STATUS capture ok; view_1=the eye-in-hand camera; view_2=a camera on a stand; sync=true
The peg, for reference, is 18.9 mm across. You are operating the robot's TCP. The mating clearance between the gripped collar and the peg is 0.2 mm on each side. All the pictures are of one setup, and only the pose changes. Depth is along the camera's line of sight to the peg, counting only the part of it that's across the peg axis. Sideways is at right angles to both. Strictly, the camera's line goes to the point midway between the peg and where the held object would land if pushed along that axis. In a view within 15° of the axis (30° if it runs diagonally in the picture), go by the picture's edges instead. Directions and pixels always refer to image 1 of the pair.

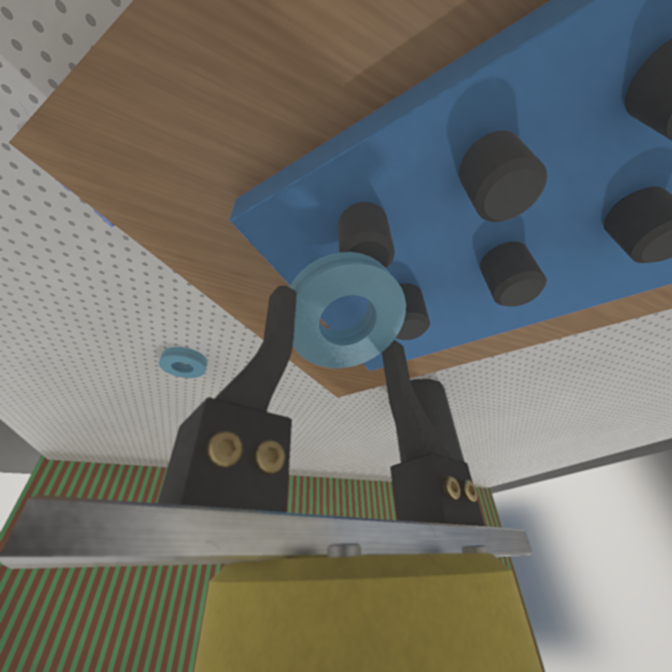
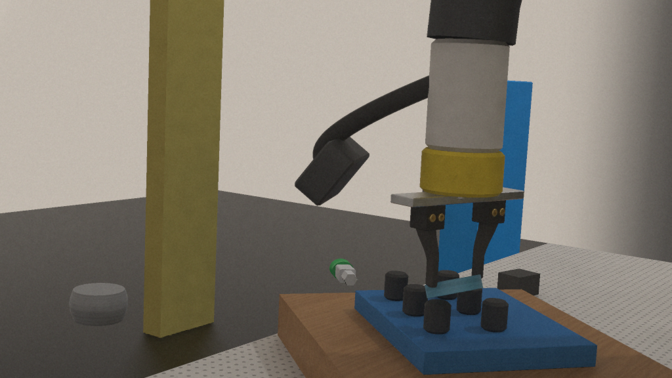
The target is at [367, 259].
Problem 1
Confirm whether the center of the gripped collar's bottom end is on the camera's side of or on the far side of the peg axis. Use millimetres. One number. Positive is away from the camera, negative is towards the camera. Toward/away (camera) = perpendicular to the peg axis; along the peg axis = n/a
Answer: 11.2
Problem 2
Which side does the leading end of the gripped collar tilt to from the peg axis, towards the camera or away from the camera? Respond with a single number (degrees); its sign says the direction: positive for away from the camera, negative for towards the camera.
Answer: 16
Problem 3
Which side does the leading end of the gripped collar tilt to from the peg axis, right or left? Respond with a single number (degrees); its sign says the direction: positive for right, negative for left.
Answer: -14
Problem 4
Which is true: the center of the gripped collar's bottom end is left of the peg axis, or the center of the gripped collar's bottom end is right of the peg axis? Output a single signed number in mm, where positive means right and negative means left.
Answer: -10.2
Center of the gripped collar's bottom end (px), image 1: [341, 307]

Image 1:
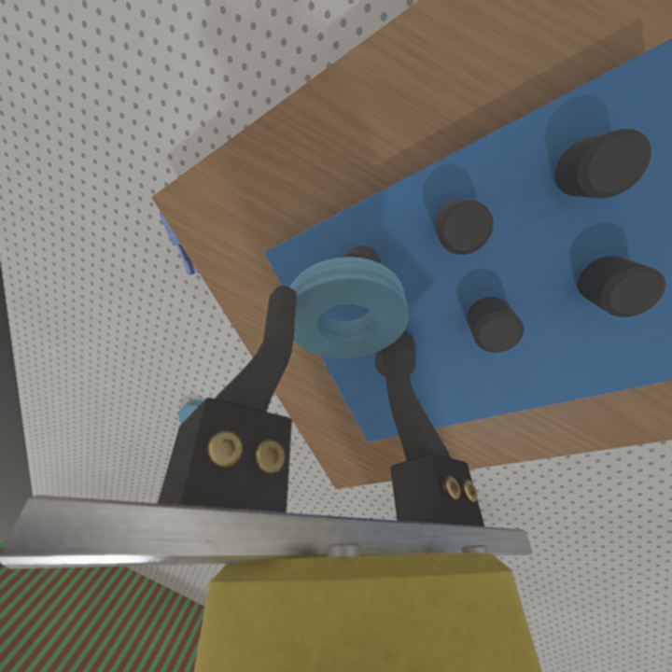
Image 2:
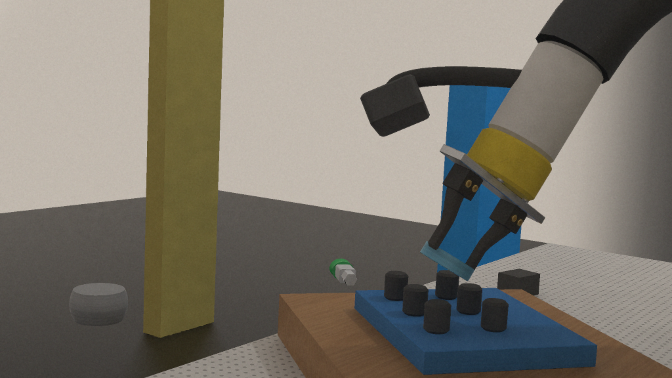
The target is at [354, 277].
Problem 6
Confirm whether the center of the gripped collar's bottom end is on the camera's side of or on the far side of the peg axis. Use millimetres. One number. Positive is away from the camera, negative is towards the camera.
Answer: 1.3
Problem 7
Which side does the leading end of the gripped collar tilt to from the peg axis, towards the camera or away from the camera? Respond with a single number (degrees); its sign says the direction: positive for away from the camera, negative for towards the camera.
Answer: -19
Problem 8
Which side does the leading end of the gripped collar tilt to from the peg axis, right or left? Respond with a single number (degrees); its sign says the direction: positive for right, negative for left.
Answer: -24
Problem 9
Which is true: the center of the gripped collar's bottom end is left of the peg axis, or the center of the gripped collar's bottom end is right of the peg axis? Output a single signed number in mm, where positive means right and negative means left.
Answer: 2.0
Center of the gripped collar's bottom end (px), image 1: [345, 303]

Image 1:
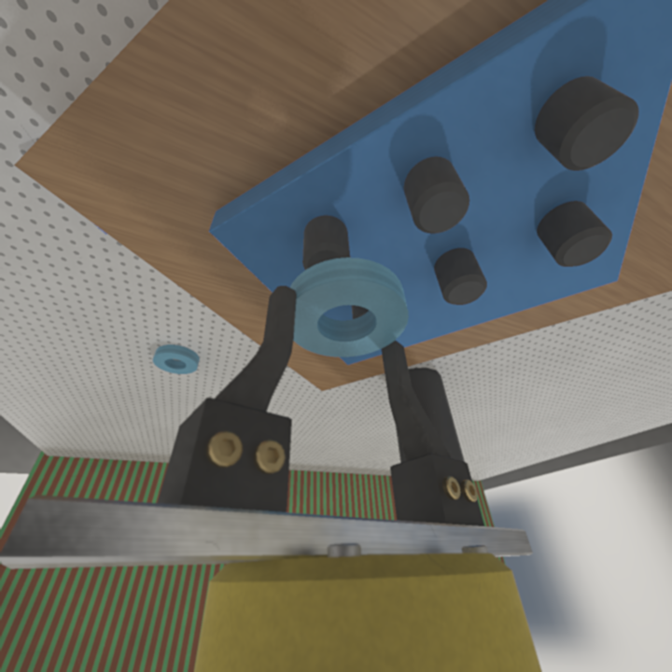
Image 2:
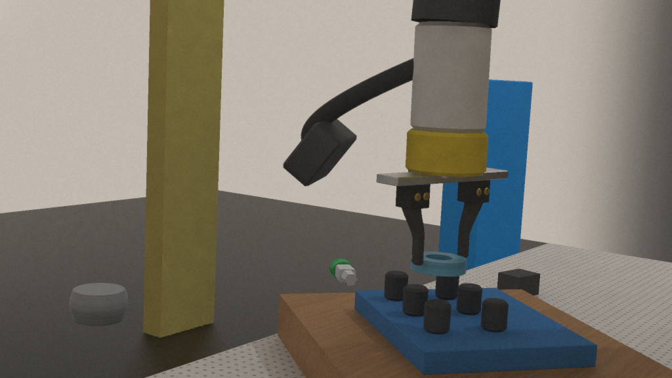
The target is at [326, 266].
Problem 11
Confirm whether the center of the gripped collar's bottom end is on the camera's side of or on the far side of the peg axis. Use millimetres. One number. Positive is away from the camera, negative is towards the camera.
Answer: -1.9
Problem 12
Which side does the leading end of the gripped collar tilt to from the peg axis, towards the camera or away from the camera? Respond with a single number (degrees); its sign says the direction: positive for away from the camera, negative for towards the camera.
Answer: -1
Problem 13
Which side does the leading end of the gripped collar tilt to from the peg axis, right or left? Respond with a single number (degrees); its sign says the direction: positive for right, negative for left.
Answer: 0
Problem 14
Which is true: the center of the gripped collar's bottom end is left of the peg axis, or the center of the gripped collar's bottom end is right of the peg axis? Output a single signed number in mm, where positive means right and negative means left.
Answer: 6.0
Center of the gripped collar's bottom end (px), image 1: [345, 302]

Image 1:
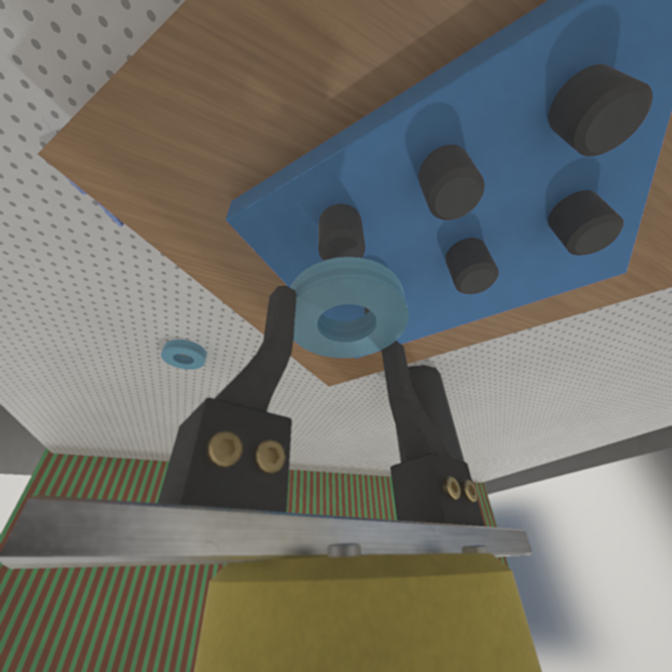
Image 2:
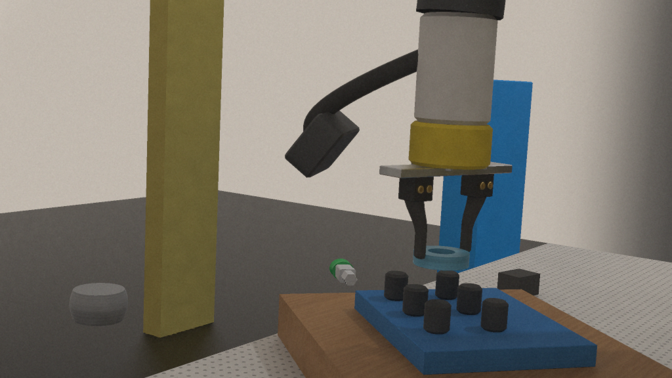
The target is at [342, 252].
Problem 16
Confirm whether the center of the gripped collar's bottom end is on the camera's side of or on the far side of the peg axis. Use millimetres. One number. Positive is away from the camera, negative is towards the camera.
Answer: 0.0
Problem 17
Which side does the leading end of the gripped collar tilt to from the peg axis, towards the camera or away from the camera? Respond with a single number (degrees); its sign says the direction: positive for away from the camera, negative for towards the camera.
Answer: 0
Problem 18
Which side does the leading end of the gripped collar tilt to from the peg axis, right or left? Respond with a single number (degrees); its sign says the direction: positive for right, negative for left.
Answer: 0
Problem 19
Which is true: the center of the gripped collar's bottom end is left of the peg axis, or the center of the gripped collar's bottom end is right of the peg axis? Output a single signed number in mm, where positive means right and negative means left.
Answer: 0.0
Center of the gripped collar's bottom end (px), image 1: [345, 303]

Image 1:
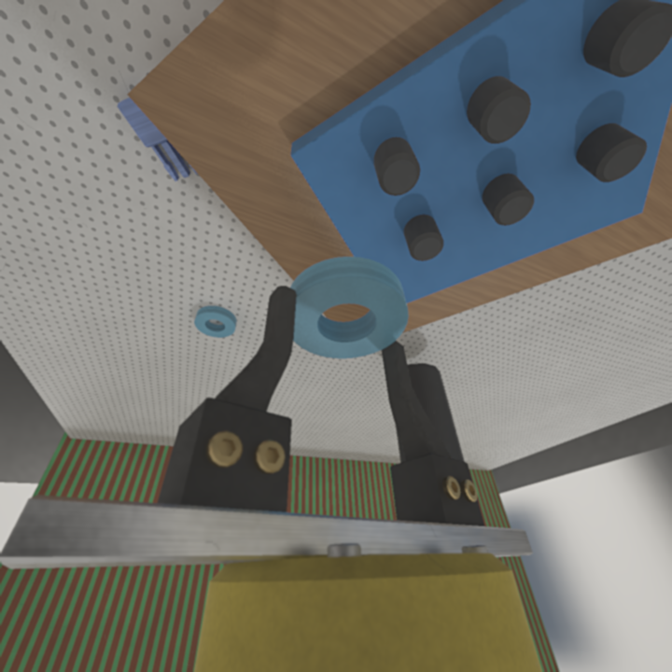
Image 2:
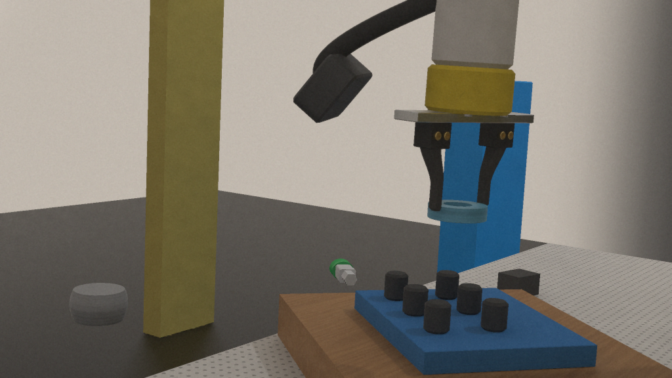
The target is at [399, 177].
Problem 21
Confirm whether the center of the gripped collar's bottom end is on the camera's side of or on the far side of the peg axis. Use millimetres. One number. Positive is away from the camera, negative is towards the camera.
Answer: 3.1
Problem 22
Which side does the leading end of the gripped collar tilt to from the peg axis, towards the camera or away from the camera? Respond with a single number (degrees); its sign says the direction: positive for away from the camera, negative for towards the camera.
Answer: 0
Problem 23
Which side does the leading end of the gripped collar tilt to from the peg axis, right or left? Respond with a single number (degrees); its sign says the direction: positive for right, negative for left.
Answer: 0
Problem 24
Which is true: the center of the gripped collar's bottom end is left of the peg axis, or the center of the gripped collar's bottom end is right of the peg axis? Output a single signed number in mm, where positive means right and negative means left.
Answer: -30.6
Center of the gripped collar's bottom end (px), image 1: [345, 303]

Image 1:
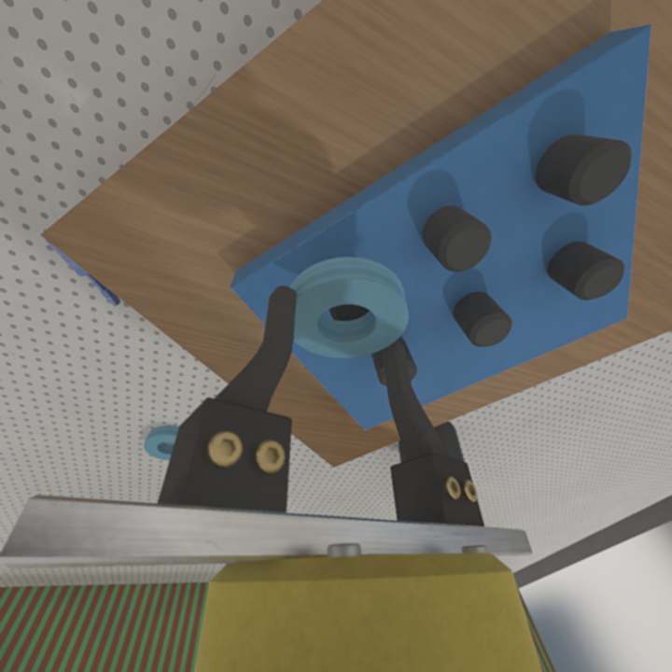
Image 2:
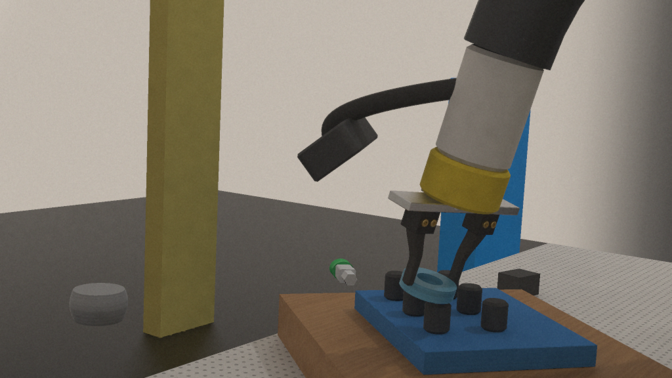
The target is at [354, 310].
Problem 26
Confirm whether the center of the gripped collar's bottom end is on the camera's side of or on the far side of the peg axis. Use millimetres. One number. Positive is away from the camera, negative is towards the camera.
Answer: -9.5
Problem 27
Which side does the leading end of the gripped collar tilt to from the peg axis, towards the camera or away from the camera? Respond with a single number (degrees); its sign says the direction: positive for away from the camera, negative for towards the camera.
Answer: -13
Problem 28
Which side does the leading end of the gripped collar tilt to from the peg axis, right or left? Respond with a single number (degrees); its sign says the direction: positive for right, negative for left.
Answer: 8
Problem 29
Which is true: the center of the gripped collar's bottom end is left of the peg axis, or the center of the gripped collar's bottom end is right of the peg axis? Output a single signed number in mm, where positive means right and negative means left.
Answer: -2.5
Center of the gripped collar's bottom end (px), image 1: [345, 303]
